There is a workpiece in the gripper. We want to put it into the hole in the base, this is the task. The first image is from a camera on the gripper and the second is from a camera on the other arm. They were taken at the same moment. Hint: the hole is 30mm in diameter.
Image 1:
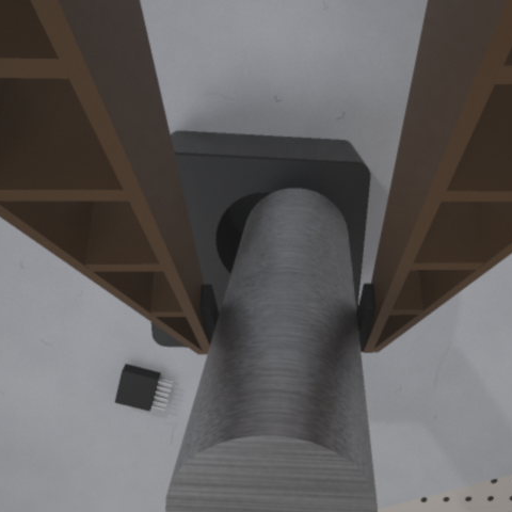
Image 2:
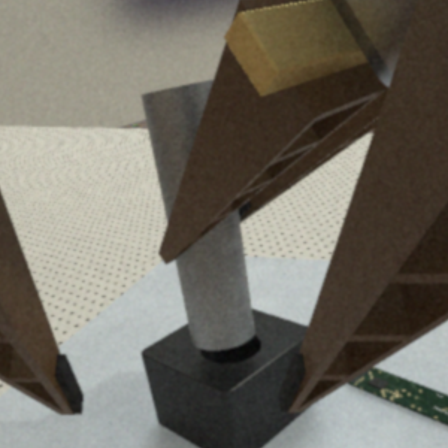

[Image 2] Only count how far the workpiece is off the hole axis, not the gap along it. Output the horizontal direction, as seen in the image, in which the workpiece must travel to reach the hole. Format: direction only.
right
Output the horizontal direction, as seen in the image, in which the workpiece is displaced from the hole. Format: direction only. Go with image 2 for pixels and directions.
left
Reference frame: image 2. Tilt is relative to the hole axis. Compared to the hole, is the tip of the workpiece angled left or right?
Right.
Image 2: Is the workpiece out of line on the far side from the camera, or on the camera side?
On the camera side, 10 mm.
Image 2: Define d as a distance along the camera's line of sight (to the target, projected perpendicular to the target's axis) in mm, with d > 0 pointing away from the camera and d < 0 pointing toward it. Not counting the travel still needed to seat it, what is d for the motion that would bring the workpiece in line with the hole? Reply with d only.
10
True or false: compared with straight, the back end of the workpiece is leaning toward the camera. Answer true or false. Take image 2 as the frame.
false
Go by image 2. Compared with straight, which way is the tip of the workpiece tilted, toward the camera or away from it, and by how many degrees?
Toward the camera, 6°
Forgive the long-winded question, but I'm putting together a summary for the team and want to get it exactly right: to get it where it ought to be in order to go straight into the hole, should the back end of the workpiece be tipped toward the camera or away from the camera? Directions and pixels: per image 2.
Toward
